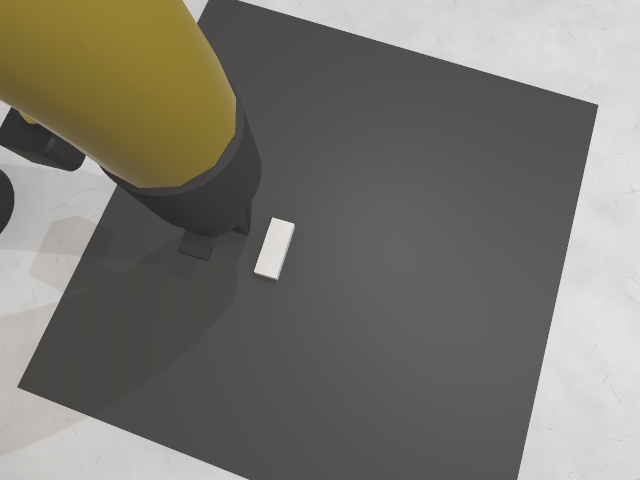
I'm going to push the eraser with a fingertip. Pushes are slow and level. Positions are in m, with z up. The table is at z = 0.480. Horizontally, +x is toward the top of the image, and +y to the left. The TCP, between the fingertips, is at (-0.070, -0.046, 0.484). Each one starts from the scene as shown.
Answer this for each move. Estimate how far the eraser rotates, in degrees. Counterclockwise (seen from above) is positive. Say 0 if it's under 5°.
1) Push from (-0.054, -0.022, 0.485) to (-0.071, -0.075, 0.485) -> -23
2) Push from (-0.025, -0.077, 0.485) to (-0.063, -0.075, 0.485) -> 0
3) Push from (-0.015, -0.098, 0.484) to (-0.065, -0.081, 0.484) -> 0
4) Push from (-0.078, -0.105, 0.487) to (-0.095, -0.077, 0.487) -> -15
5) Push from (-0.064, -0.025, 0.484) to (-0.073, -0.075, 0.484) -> -25
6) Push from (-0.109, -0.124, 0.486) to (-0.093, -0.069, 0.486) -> -32
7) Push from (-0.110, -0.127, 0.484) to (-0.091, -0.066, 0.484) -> -39
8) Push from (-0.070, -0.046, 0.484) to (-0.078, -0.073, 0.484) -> -21
